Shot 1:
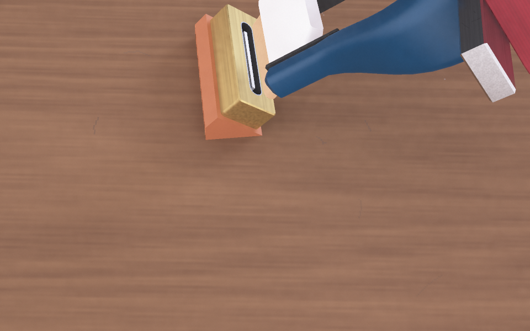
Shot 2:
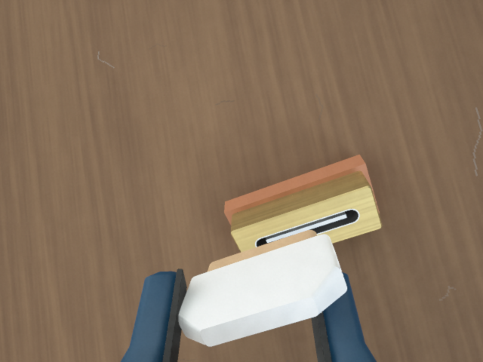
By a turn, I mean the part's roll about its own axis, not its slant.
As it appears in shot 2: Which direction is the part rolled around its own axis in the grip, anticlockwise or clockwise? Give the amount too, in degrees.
Anticlockwise, 21 degrees

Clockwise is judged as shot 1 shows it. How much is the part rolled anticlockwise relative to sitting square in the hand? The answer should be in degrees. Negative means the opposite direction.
21

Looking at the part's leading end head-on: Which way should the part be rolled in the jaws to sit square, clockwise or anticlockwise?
Anticlockwise
